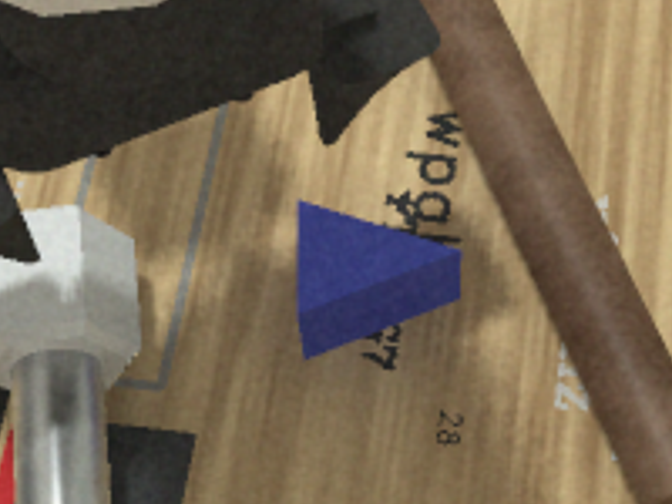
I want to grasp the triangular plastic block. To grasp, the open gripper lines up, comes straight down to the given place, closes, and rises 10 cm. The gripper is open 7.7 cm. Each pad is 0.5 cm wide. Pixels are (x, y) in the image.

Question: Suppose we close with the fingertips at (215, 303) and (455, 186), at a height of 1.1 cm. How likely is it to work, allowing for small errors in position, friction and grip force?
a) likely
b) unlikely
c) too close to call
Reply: c
